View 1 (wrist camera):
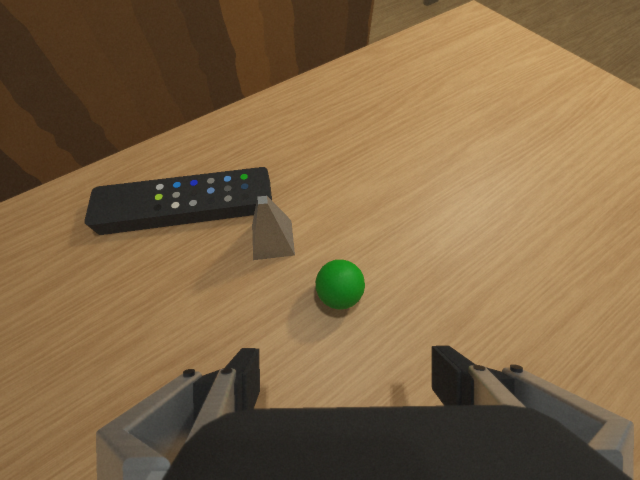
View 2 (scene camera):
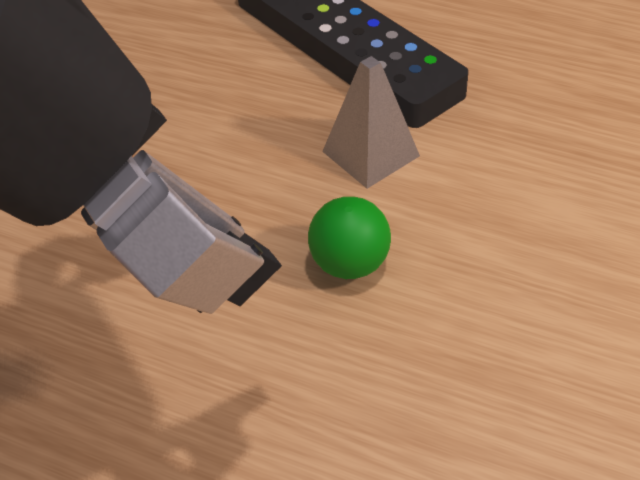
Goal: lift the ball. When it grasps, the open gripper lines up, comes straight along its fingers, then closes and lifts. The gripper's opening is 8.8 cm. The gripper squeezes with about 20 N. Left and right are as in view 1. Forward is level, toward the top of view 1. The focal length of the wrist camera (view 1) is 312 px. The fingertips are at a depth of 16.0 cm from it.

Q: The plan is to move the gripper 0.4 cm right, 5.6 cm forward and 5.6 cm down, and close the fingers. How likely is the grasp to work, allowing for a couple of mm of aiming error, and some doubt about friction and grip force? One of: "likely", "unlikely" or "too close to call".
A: too close to call

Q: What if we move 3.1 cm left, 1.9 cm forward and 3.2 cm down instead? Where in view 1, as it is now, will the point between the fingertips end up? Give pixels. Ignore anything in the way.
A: (291, 341)

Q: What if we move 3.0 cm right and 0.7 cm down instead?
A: (400, 370)

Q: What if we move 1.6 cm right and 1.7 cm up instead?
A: (383, 364)

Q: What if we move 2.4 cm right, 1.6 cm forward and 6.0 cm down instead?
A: (372, 353)

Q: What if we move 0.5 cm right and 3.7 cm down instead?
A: (349, 375)

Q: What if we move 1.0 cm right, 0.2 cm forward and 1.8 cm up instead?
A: (370, 359)

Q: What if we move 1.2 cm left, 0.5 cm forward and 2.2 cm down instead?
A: (322, 363)
